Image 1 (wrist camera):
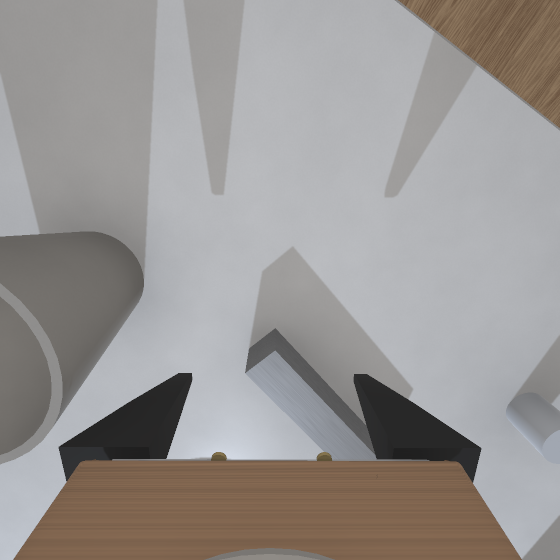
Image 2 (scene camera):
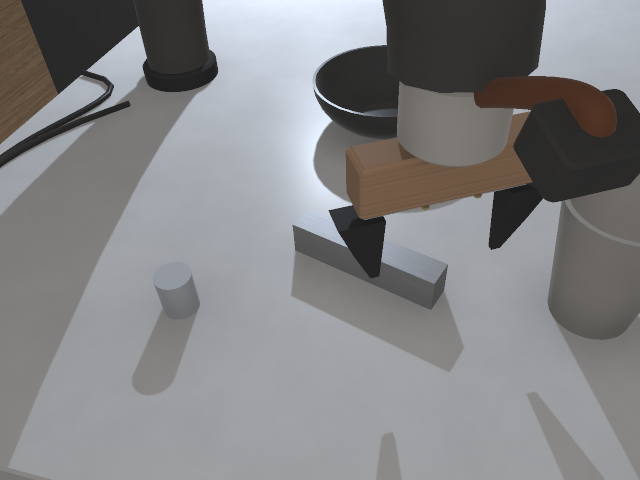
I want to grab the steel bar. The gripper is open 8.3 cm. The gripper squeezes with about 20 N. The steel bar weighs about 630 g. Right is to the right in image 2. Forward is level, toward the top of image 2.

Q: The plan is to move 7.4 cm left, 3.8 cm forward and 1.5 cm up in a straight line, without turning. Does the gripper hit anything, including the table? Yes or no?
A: No
